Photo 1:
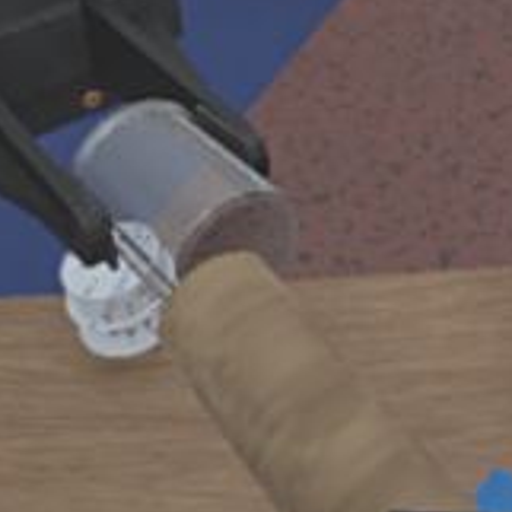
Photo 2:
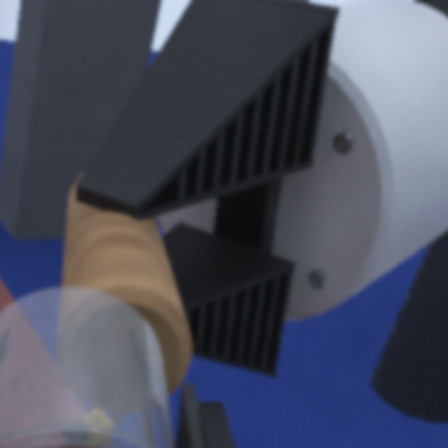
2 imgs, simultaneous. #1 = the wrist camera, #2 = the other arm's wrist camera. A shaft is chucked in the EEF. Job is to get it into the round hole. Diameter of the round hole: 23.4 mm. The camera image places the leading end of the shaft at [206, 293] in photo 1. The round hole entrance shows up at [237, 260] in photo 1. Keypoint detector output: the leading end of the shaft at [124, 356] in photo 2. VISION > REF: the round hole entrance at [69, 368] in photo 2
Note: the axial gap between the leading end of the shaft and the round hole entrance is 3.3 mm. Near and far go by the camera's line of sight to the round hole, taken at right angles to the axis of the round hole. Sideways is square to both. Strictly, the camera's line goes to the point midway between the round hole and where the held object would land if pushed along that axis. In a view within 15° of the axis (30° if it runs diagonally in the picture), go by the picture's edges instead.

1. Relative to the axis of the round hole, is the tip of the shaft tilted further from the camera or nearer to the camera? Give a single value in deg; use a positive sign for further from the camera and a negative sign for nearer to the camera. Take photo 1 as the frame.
-10

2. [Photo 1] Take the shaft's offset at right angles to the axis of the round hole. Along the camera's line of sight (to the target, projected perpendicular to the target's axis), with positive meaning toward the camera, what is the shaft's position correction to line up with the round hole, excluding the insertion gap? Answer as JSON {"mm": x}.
{"mm": -4}

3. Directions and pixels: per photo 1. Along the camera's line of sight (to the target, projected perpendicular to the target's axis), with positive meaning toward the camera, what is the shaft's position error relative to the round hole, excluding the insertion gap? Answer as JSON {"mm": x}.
{"mm": 4}

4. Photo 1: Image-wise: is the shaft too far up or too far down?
Too far down

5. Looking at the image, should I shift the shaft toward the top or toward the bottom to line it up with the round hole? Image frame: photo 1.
Shift it toward the top of the image.

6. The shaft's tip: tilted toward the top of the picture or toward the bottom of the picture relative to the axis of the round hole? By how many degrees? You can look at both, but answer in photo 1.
up, 6°

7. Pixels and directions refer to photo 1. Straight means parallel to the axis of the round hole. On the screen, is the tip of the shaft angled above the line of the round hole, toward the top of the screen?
Yes
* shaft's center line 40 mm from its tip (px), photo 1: [354, 484]
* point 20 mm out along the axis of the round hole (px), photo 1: [306, 324]
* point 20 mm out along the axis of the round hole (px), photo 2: [69, 304]
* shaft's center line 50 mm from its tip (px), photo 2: [115, 268]
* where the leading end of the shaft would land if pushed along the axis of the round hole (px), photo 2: [125, 368]
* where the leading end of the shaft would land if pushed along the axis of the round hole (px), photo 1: [196, 283]

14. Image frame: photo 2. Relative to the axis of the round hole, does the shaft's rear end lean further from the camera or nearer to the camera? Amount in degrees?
further, 11°

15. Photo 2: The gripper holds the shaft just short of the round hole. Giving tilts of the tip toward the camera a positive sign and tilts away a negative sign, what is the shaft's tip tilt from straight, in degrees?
+11°
